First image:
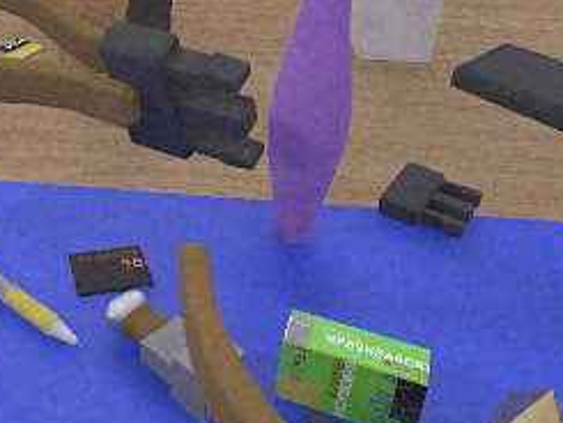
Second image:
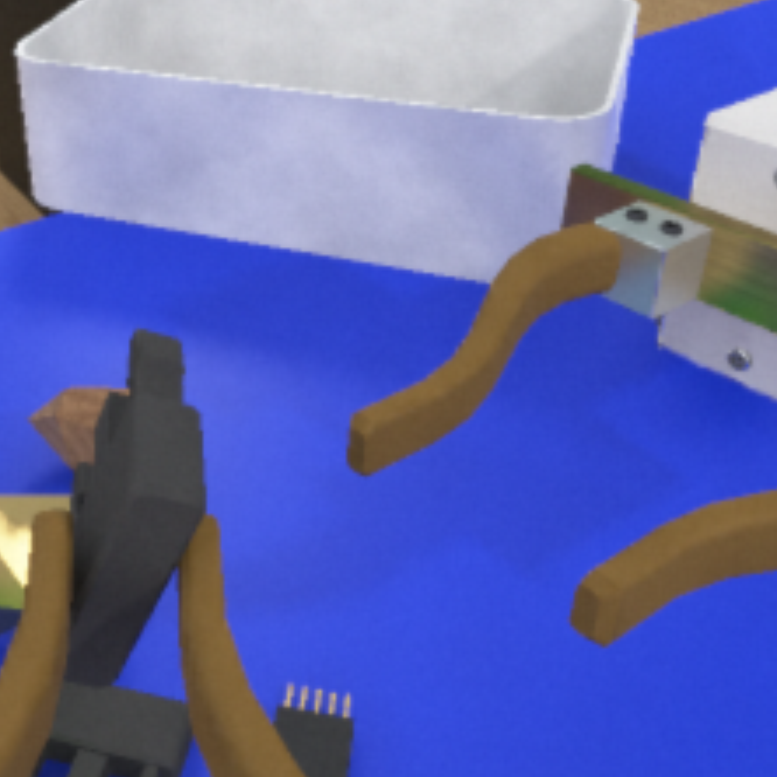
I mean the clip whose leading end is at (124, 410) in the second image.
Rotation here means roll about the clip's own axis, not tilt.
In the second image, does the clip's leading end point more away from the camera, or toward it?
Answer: Away
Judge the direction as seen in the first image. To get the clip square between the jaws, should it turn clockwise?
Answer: Yes
